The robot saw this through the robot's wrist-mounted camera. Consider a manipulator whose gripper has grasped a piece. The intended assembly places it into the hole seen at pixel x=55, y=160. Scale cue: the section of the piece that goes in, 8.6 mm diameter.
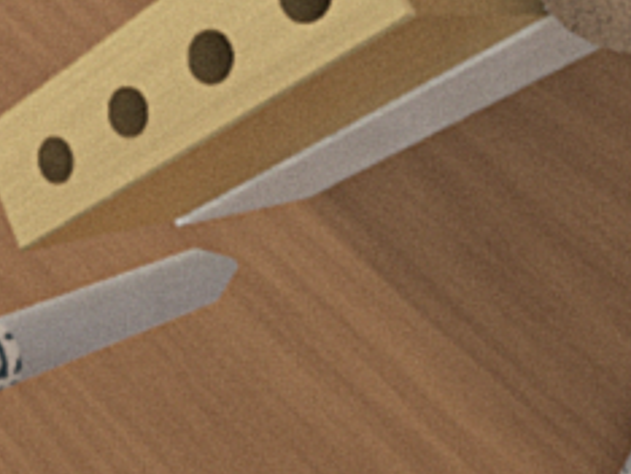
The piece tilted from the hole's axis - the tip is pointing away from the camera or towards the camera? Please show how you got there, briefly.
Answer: If it were straight, the piece would be seen about 36° from end-on
It's seen about 40° from end-on
Its back end leans 40 - 36 = 4° away from the camera, so its tip points towards the camera
So: towards

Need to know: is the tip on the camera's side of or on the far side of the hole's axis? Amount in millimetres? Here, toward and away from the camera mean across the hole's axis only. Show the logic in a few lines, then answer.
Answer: Tip at (231, 264), hole at (55, 160)
Gap along the axis ≈ 8.4 mm
Pushed straight in, it lands at (260, 256)
Its miss has a component of 180.7 px towards the camera
Scale that way ≈ 4.41 px/mm
Offset = 180.7 / 4.41 = 41.0 mm
So: camera's side, 41.0 mm

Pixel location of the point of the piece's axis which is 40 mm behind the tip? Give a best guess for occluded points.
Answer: (50, 333)

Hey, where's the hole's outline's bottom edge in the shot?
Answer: (60, 184)
